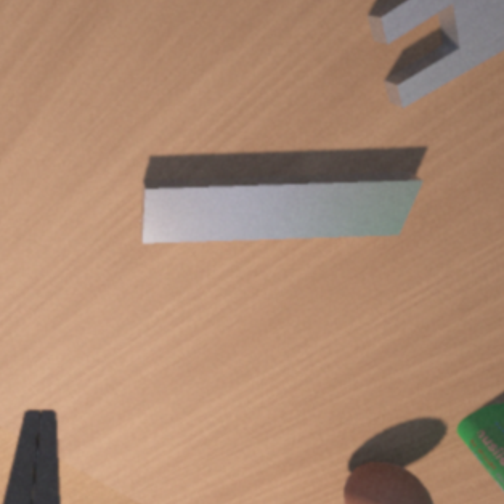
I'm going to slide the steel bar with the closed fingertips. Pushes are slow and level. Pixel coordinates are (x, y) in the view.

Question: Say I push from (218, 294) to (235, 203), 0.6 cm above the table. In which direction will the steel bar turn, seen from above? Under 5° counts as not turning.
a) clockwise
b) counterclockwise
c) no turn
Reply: a
